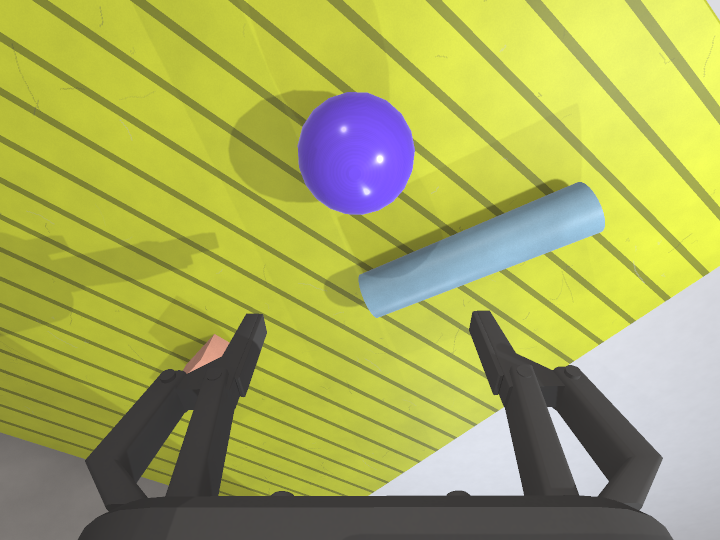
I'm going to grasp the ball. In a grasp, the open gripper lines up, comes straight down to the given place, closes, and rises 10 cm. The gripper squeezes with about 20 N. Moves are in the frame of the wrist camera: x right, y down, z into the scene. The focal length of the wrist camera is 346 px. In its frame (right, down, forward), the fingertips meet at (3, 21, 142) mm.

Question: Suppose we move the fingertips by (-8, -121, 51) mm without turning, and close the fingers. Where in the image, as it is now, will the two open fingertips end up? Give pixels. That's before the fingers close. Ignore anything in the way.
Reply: (275, 93) and (426, 89)

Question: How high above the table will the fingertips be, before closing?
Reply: 44 mm

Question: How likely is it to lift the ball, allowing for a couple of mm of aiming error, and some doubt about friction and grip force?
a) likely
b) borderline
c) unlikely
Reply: c
